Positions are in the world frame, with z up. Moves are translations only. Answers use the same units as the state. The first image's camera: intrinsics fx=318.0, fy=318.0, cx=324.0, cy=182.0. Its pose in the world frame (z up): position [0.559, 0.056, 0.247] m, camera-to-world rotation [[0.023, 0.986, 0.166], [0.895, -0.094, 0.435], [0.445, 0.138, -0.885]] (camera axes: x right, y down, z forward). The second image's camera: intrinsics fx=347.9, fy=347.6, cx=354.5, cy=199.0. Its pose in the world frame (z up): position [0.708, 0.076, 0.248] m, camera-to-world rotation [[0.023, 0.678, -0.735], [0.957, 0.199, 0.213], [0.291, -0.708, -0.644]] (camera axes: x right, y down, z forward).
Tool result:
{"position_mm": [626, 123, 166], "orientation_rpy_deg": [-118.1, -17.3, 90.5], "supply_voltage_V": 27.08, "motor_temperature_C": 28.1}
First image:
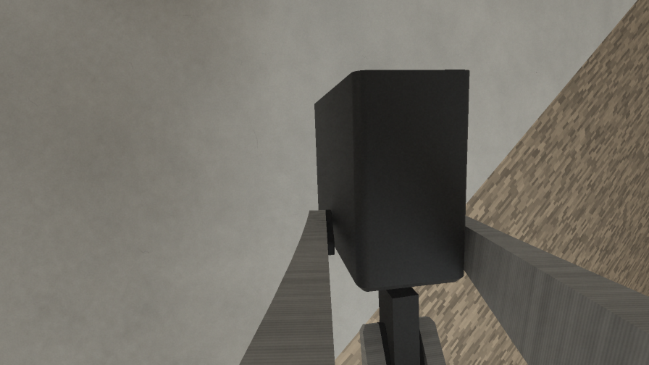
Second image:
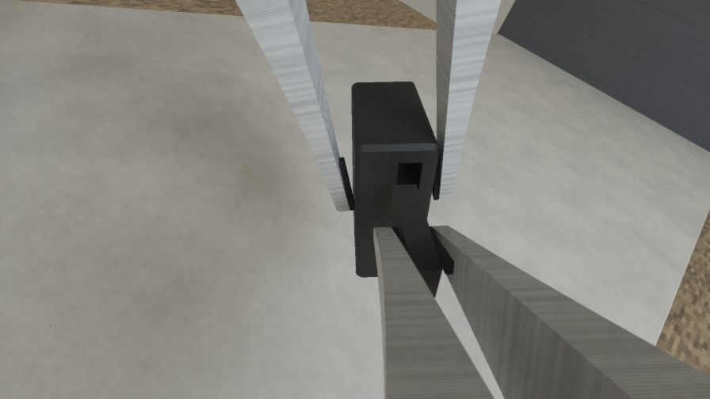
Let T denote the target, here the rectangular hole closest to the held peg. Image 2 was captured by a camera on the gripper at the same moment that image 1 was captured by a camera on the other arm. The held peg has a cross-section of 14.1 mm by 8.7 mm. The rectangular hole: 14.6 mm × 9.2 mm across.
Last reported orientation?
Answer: [-118.1, -17.3, 90.5]
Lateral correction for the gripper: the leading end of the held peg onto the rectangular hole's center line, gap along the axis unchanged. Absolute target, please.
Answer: [626, 125, 171]
